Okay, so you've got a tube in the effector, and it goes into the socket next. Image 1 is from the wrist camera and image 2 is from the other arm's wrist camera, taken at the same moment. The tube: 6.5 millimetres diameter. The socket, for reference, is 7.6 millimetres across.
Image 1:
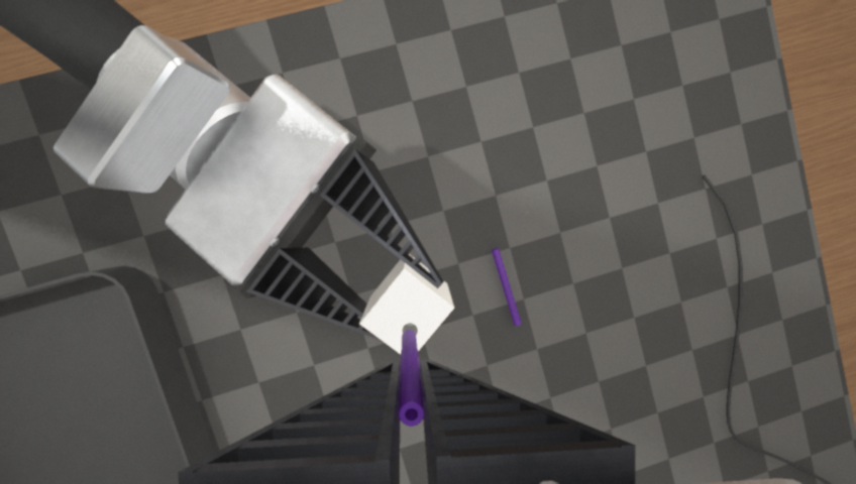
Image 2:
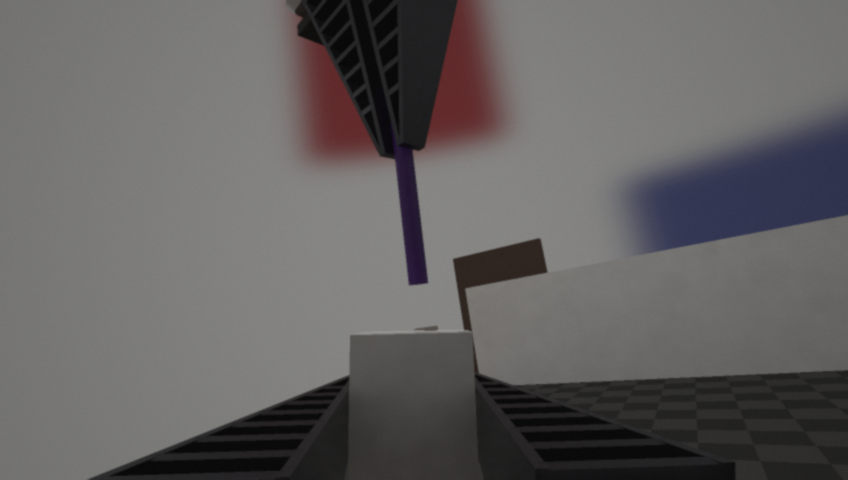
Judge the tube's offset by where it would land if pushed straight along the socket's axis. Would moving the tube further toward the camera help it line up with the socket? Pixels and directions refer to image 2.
No

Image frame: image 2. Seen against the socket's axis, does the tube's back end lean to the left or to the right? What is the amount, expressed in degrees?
5 degrees left

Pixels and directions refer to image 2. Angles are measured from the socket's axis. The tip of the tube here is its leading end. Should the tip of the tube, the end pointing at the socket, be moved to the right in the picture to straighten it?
No

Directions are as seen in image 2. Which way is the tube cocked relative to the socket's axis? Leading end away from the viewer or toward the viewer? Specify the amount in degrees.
2 degrees away

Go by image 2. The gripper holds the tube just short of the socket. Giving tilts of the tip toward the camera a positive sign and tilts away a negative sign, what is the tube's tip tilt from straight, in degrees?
-2°
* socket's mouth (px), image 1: (409, 330)
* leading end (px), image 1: (408, 337)
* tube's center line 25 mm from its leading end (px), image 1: (409, 356)
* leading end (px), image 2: (418, 284)
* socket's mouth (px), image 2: (425, 330)
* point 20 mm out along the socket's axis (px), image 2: (424, 269)
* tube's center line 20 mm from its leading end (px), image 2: (411, 224)
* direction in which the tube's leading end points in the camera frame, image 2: [0.11, 0.98, -0.16]
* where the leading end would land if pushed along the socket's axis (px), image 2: (419, 331)
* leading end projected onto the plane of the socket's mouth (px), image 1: (409, 324)
